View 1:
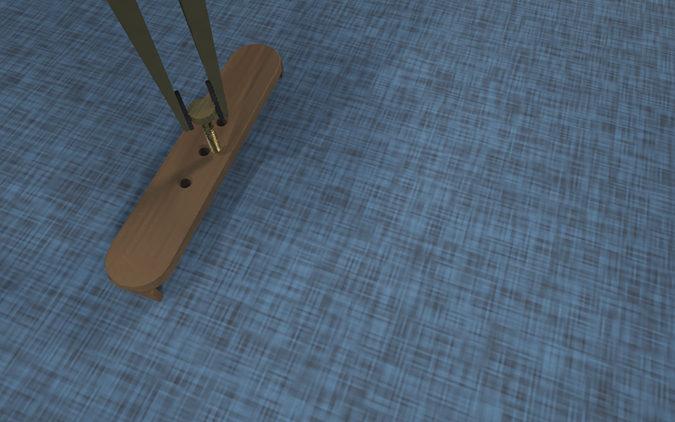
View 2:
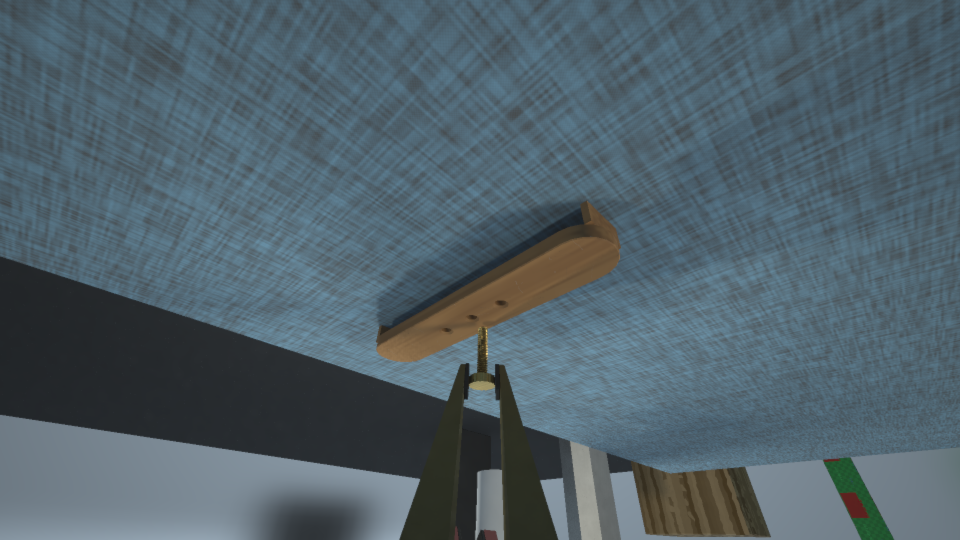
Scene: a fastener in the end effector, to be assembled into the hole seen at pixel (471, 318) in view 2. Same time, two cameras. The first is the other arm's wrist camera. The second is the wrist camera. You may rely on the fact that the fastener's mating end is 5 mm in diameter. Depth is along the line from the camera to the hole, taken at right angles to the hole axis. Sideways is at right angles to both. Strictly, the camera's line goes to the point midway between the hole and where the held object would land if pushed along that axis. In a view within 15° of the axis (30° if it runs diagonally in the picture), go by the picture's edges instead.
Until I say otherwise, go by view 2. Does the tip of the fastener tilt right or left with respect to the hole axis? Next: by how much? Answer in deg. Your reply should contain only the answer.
Left, 0.1°
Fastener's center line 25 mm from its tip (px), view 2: [482, 377]
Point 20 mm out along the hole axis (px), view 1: [192, 123]
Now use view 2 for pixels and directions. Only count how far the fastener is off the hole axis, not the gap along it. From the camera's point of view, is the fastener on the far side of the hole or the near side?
The far side
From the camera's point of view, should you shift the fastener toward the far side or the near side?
The near side
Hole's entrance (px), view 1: [203, 150]
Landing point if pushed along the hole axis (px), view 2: [483, 323]
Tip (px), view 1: [216, 149]
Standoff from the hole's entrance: 3.0 mm
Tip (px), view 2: [482, 328]
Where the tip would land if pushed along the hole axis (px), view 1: [217, 153]
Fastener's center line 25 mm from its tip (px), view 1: [203, 114]
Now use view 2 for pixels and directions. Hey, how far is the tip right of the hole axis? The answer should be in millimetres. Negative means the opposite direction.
5.6
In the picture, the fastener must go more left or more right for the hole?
More left
